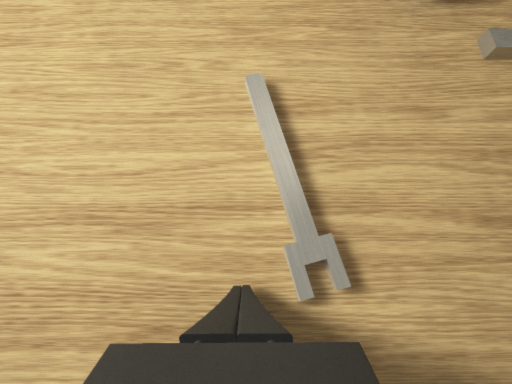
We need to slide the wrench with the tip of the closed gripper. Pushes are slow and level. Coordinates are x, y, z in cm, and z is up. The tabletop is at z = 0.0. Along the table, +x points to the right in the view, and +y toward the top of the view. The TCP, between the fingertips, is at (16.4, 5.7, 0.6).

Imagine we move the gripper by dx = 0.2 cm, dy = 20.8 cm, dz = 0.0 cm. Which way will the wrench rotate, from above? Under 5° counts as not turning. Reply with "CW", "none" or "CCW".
none
